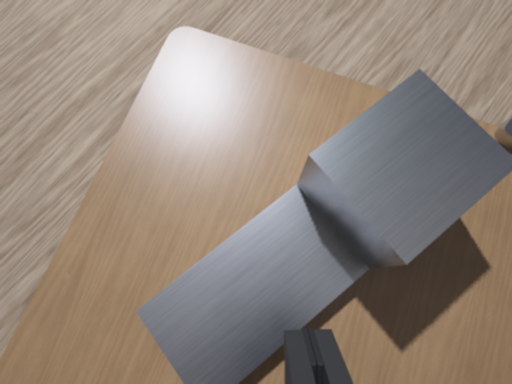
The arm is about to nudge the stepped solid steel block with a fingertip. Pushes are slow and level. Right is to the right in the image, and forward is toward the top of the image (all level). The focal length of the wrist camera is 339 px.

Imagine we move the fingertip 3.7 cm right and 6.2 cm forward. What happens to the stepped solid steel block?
It slides, and turns counterclockwise by about 10° (seen from above).

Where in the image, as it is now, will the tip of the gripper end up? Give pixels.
(399, 177)
